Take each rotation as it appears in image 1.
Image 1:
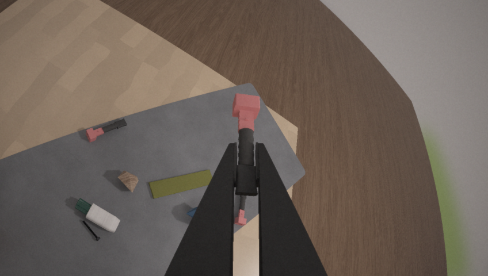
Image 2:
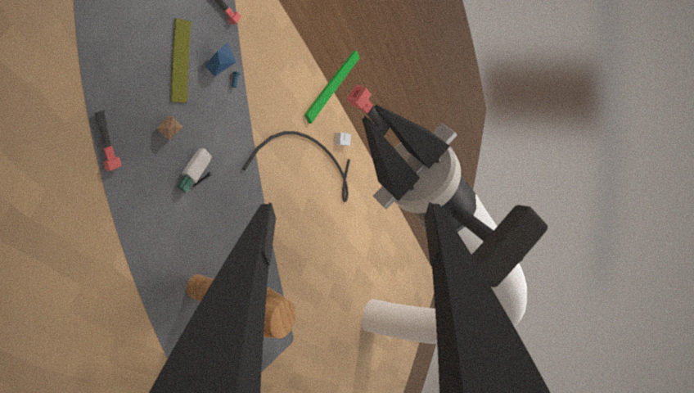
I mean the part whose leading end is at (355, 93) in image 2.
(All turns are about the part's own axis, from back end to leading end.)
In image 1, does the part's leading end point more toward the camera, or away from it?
away

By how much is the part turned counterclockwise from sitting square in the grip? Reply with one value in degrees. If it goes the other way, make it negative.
-12
